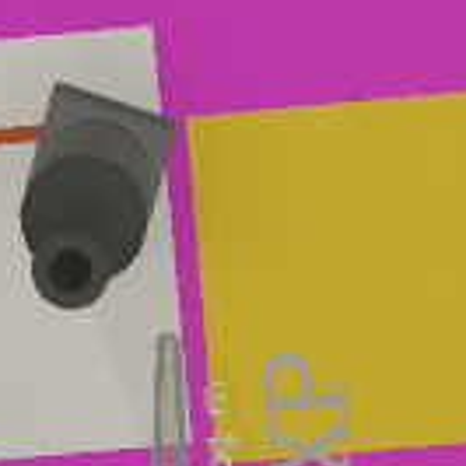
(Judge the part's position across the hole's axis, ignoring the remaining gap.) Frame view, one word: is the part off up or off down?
down
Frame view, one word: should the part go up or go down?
up
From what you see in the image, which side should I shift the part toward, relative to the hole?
The left
